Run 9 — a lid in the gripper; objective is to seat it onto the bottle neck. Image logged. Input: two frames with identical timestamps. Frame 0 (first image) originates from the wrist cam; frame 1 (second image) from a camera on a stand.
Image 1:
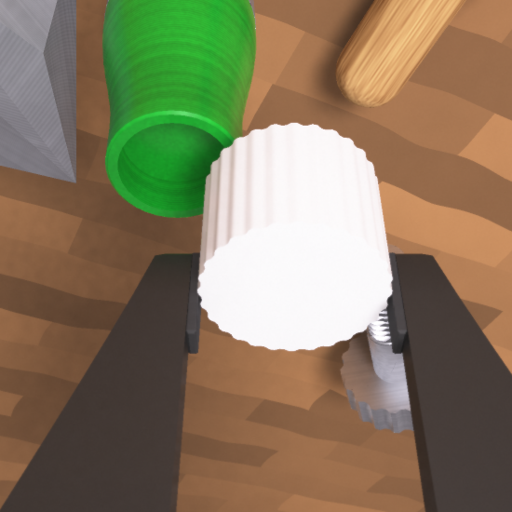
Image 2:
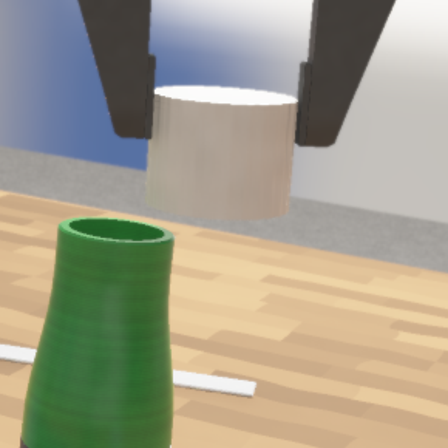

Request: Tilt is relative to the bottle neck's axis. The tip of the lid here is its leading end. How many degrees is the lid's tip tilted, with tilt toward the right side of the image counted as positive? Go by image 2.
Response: 3°
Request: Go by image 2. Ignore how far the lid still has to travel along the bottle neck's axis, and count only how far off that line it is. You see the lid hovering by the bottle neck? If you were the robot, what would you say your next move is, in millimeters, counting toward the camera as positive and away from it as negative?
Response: +1.7 mm
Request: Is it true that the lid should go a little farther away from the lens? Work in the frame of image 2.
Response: No
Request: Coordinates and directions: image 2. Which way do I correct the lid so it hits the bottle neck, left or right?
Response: left
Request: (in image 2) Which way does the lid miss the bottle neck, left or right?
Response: right
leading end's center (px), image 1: x=291, y=193
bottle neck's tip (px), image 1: x=174, y=169
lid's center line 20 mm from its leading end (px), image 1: x=294, y=277
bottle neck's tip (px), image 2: x=116, y=229
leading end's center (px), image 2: x=216, y=205
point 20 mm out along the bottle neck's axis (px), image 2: x=126, y=134
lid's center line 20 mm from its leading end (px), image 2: x=223, y=109
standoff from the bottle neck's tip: 7.0 mm
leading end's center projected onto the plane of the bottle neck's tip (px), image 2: x=213, y=238
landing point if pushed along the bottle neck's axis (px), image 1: x=288, y=167
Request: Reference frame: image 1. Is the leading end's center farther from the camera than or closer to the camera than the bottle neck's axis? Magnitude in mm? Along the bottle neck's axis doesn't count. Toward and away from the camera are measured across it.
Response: farther, 0.4 mm
